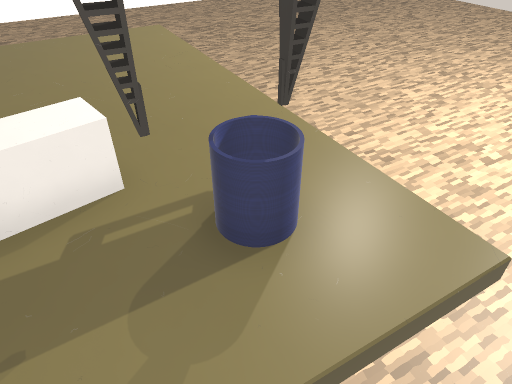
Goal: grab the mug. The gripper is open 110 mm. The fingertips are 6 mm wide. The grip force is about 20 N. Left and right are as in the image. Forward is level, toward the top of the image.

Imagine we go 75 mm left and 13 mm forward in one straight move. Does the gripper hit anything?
No.
